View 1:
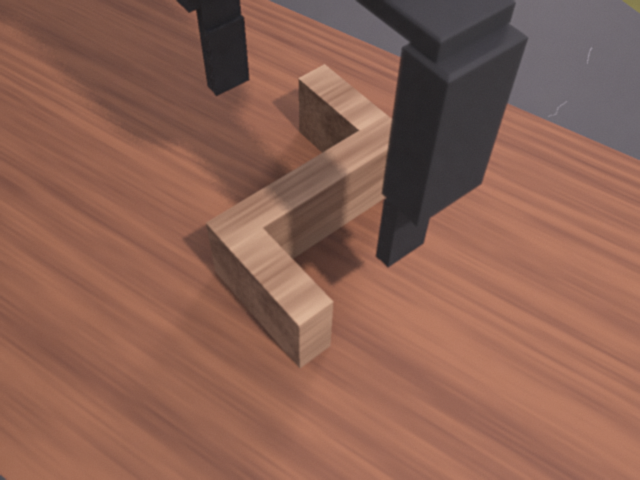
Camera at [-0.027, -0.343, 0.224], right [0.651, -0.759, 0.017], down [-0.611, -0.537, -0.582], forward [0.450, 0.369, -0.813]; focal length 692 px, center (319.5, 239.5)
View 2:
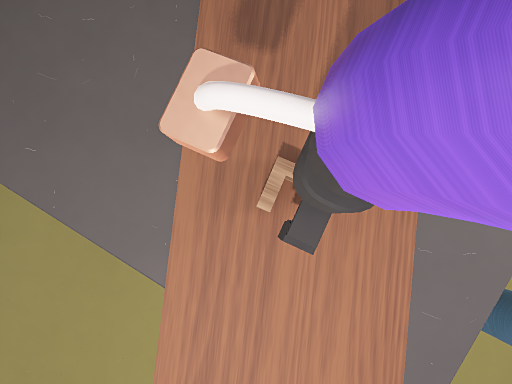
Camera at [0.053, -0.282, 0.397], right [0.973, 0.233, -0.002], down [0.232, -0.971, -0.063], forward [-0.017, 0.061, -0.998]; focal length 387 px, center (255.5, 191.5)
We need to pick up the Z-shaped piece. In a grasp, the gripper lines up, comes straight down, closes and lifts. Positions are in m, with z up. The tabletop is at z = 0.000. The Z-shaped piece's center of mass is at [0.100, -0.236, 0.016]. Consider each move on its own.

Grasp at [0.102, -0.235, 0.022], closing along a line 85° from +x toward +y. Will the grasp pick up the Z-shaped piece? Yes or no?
Yes

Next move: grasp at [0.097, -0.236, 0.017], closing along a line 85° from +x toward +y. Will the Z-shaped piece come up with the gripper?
Yes.

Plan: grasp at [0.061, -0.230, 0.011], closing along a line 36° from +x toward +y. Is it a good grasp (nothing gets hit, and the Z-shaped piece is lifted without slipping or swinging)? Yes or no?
No
